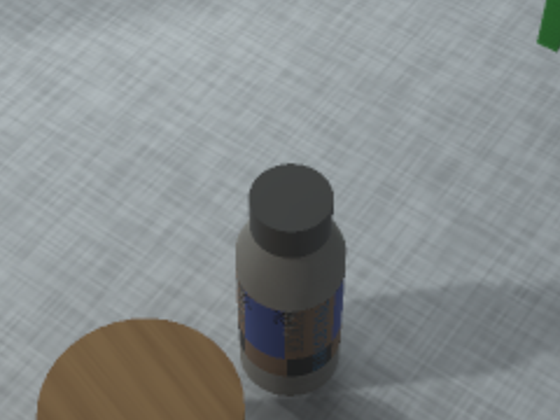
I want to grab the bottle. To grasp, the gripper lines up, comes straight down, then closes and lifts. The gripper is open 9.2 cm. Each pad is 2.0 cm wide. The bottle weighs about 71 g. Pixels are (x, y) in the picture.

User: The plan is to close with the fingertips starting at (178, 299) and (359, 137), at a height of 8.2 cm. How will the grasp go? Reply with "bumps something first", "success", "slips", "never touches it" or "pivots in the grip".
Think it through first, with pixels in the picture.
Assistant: Way in: clear.
The fingers overlap it by 1.8 cm from their tips.
Width at the pads: 2.7 cm
Once gripped, the pads press on it head-on.
Weight: about 71 g
Center of mass: (290, 288), 0.7 cm horizontally from the middle of where it's gripped
The pads can hold that.
Answer: success
